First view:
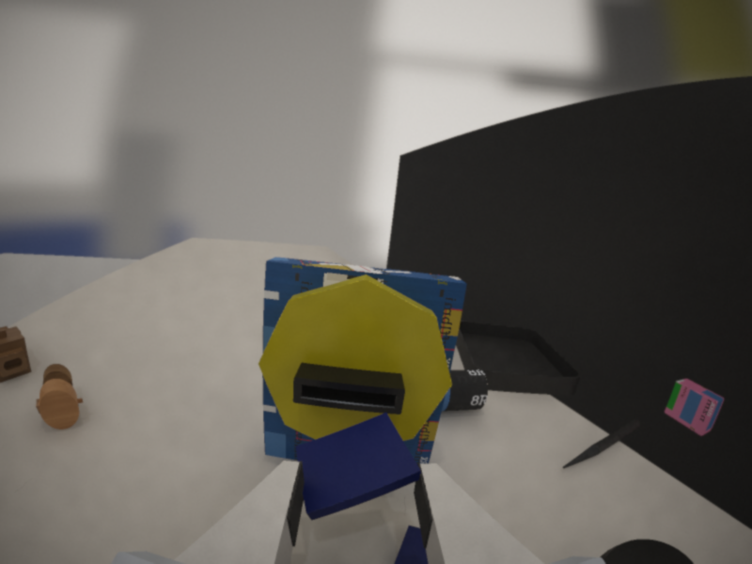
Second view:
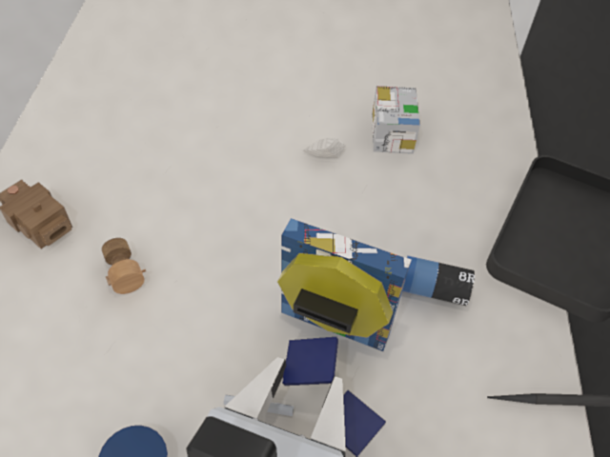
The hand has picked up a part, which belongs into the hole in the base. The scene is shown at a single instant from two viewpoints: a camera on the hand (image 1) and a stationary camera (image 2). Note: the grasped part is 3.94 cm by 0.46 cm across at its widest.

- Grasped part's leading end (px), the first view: (342, 433)
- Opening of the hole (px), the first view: (348, 397)
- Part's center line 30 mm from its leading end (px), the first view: (360, 484)
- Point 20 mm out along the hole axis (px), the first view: (345, 422)
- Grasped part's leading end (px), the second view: (313, 339)
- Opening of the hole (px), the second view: (321, 318)
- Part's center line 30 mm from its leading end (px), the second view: (308, 375)
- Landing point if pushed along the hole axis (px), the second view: (320, 324)
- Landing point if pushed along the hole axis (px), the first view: (345, 415)
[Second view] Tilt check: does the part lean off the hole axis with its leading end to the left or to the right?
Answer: Left
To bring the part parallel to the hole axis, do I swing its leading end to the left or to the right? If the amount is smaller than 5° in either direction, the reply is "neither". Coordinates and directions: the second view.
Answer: Right
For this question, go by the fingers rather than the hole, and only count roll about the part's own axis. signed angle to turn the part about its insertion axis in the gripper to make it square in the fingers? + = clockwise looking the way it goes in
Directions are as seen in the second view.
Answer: +18°
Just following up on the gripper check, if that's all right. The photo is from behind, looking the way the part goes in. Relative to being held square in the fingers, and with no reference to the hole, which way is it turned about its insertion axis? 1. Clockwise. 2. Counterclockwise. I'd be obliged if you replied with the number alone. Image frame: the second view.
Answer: 2
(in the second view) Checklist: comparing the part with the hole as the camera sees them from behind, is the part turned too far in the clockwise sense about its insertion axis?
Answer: No
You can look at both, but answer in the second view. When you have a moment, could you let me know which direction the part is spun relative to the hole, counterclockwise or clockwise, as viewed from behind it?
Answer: Counterclockwise
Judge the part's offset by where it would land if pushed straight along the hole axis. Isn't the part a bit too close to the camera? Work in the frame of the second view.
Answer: No
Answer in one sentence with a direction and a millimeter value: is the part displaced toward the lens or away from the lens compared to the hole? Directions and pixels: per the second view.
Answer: It is displaced 9.6 mm away from the lens.
